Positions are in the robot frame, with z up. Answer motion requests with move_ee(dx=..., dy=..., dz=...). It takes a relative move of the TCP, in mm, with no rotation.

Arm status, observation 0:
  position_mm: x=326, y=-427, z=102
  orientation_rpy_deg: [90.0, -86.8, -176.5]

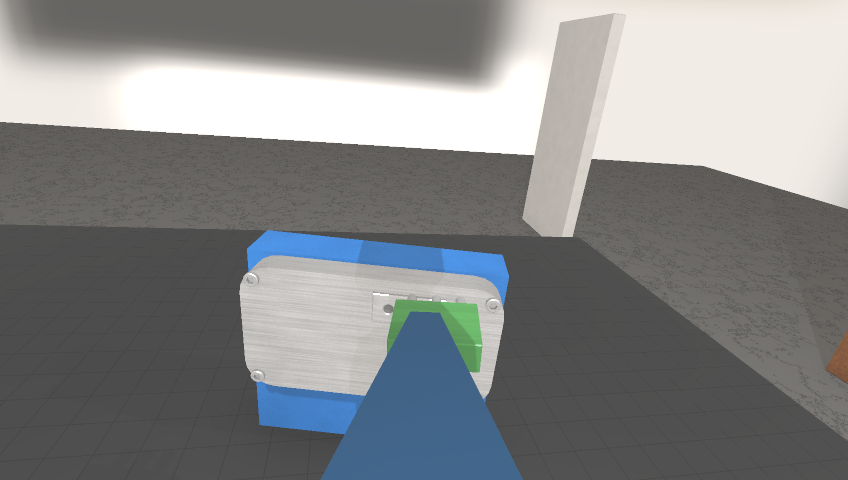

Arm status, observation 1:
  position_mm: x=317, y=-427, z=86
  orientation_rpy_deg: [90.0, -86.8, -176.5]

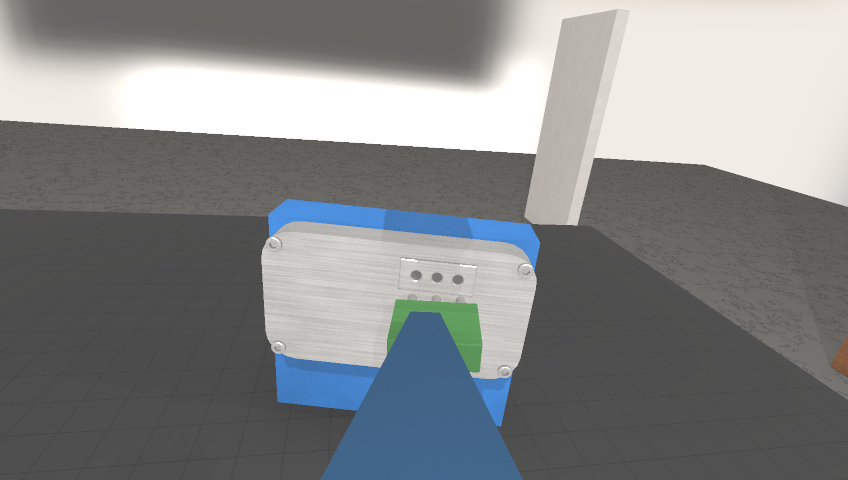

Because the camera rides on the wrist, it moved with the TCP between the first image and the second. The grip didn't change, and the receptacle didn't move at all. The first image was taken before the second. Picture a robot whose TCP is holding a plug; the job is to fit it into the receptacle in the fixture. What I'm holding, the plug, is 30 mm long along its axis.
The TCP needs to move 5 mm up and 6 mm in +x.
move_ee(dx=6, dy=0, dz=5)

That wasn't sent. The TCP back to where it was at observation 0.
move_ee(dx=9, dy=0, dz=16)
